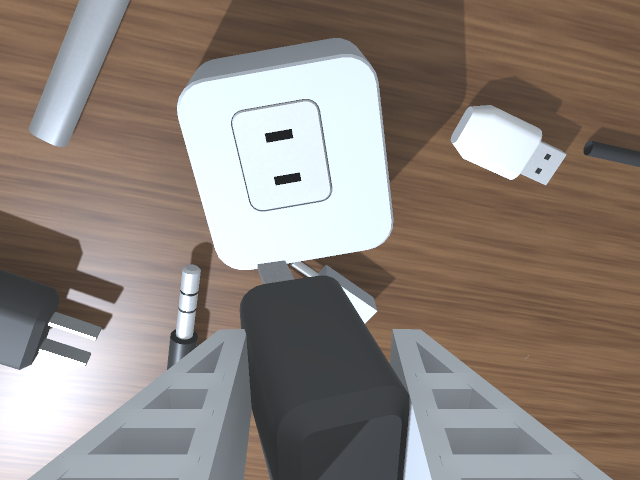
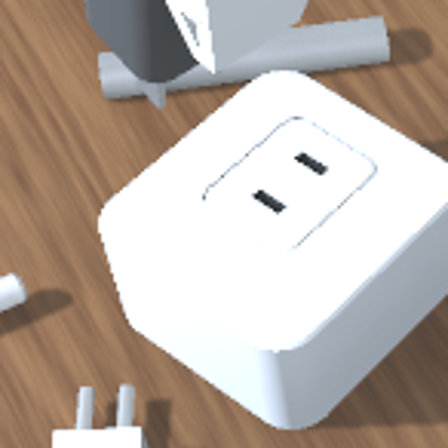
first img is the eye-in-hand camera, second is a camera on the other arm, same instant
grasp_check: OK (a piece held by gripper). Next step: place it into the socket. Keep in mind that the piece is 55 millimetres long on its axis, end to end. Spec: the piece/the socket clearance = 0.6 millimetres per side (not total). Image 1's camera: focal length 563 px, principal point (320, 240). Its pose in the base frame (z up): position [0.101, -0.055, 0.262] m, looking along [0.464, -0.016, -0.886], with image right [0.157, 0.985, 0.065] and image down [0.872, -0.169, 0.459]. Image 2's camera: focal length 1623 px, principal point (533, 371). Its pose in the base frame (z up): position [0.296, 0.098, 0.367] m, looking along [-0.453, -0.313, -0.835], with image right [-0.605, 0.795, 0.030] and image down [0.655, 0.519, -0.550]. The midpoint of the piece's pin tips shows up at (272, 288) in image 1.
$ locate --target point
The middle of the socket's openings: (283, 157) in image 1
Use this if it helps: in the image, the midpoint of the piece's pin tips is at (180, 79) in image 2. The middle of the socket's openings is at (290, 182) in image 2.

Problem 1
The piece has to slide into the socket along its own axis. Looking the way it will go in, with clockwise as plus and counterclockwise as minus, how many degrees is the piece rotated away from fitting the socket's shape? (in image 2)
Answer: +9°
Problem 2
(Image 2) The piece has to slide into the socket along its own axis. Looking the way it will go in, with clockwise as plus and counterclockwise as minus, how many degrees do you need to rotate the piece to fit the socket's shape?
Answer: -9°
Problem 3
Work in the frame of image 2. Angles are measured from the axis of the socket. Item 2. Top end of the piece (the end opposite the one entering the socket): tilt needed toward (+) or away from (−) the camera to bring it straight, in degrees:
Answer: -11°
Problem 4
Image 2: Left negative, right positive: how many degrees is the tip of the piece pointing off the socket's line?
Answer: -7°
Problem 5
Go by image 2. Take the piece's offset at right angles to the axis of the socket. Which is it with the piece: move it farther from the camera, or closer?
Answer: Move it farther from the camera, 6 mm.
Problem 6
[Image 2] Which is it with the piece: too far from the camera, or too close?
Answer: Too close to the camera, 6 mm.
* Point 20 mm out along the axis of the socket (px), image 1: (284, 184)
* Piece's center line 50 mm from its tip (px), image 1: (341, 454)
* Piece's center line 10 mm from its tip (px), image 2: (180, 46)
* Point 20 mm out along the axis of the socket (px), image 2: (280, 115)
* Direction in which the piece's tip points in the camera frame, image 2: [-0.19, 0.41, 0.89]
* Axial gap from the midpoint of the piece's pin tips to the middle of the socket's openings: 40 mm
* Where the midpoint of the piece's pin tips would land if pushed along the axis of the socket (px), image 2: (210, 218)
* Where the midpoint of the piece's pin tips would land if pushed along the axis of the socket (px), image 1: (273, 215)
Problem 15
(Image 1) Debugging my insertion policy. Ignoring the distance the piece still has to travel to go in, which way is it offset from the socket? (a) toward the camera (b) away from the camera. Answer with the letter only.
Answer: b
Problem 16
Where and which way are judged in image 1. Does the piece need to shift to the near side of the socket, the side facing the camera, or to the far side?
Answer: near
